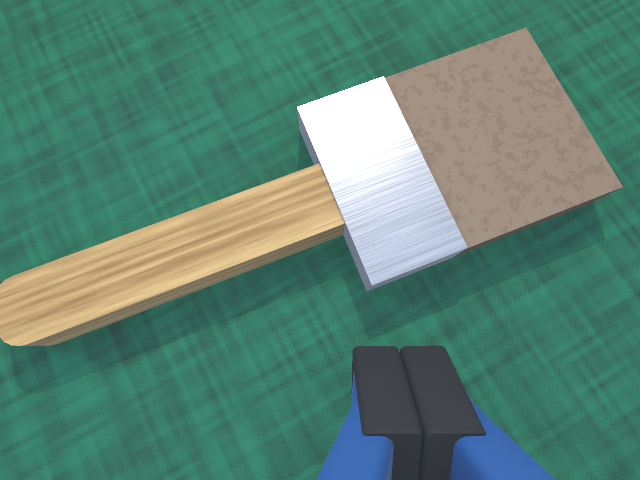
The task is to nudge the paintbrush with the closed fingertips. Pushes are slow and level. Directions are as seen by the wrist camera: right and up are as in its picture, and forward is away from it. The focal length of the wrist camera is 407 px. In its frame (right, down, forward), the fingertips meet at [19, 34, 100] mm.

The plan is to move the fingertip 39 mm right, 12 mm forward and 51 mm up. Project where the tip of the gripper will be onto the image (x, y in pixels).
[531, 177]

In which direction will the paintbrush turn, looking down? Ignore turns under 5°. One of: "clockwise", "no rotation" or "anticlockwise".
anticlockwise

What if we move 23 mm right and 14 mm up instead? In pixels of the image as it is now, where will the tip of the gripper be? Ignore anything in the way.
[492, 320]

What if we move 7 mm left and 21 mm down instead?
[369, 460]

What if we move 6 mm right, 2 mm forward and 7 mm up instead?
[421, 347]

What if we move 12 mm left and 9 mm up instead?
[349, 340]
